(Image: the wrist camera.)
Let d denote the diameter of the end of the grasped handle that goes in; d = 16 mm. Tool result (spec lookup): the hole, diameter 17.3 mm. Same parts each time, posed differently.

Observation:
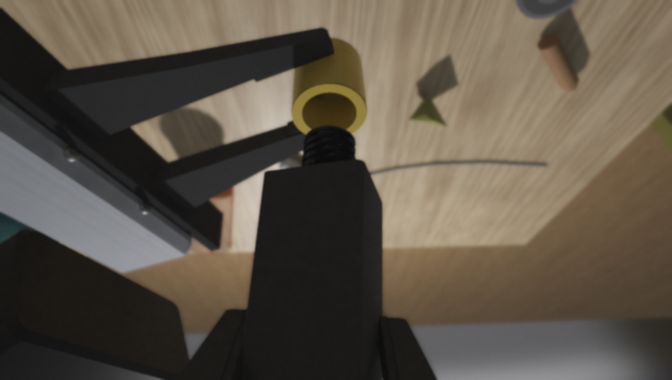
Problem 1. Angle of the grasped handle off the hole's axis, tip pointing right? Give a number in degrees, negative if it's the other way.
4
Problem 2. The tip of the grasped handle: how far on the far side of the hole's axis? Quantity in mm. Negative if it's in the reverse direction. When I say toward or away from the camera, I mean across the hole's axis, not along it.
0.6
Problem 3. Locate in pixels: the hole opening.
(329, 114)
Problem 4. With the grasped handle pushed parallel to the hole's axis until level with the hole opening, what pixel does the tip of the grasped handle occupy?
(329, 115)

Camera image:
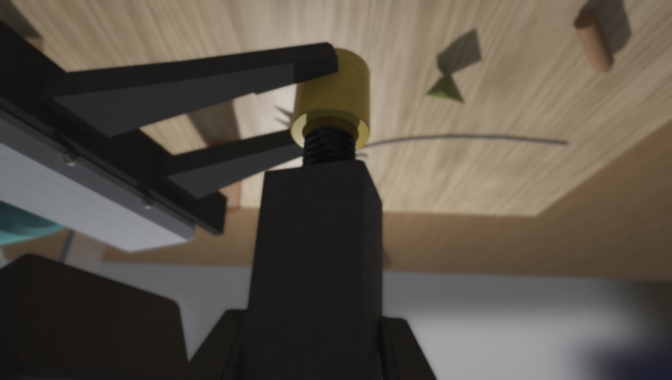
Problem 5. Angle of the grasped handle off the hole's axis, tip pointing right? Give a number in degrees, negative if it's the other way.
0
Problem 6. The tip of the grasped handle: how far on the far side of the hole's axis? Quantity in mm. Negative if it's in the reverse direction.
0.0
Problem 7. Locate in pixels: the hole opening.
(330, 134)
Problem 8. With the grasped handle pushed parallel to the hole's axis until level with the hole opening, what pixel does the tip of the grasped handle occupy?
(330, 134)

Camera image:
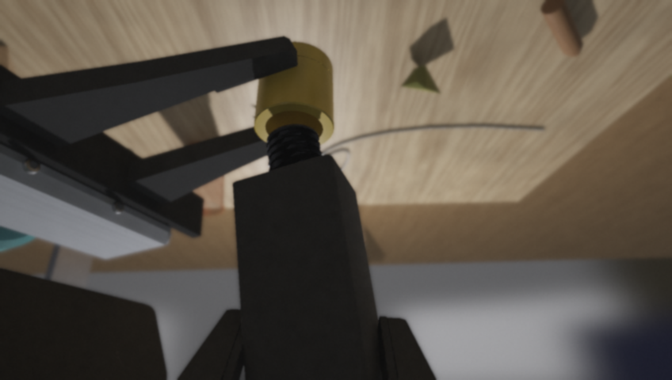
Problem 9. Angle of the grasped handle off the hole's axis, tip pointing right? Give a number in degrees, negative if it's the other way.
-8
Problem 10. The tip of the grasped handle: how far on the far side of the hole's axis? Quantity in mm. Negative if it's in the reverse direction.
-0.4
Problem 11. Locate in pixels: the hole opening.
(294, 129)
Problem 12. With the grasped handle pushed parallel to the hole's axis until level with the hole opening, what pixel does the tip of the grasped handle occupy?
(293, 128)

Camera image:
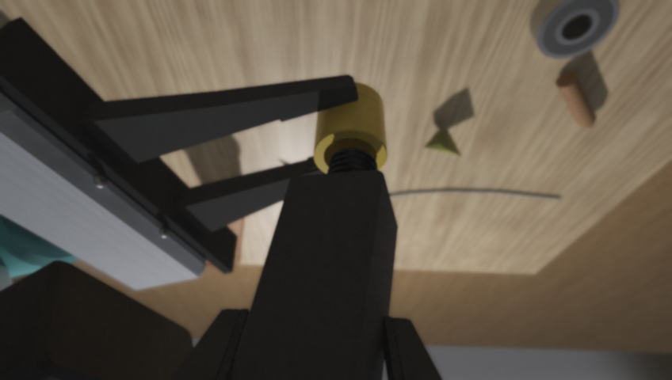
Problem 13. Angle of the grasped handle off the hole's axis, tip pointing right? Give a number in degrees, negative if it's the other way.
8
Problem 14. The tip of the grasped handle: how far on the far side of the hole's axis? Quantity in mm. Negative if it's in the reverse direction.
1.2
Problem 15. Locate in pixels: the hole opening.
(350, 157)
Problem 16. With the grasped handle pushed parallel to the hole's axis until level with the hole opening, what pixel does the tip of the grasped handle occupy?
(353, 159)

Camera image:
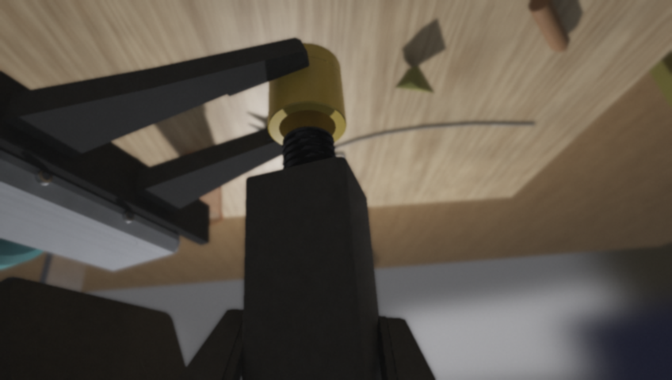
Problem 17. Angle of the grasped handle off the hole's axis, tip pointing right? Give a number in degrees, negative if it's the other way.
0
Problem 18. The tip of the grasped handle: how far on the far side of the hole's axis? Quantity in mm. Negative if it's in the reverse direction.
0.0
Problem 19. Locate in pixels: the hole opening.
(307, 128)
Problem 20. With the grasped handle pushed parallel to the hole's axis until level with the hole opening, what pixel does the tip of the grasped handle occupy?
(307, 128)

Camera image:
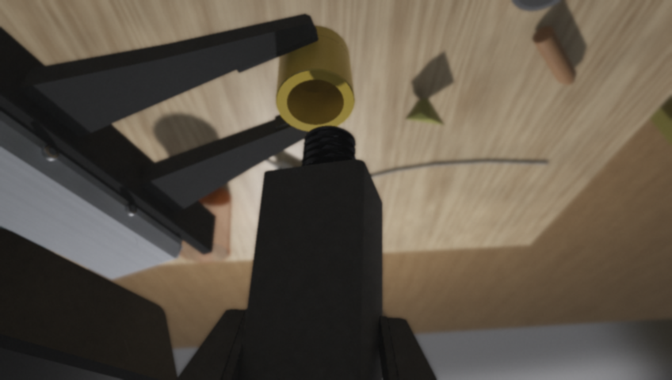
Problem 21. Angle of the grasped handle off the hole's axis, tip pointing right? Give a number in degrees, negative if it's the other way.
5
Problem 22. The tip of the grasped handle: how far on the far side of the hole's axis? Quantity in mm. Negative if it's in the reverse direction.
5.8
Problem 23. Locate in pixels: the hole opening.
(315, 103)
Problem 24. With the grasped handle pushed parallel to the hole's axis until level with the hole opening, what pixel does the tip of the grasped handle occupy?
(328, 117)

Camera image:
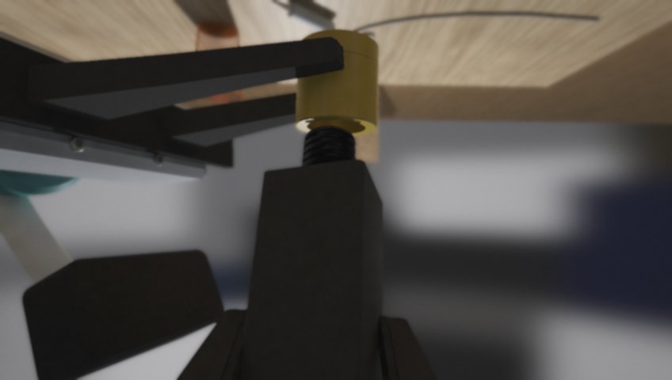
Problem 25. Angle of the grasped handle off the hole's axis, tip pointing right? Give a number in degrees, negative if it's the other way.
1
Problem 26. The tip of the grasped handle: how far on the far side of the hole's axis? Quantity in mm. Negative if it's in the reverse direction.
2.2
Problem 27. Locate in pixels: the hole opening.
(336, 127)
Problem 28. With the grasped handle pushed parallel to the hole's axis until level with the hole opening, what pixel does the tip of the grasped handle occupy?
(330, 129)

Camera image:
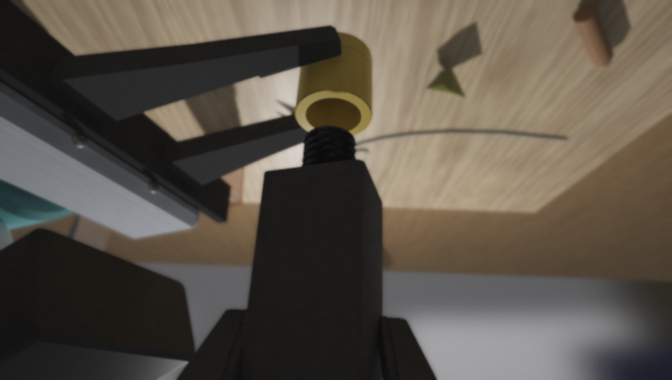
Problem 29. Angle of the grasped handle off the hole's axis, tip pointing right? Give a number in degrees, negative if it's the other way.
0
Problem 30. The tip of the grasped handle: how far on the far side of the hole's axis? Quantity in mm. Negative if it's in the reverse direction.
0.3
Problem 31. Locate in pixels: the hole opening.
(333, 116)
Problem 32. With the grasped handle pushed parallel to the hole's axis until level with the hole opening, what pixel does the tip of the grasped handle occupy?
(331, 117)
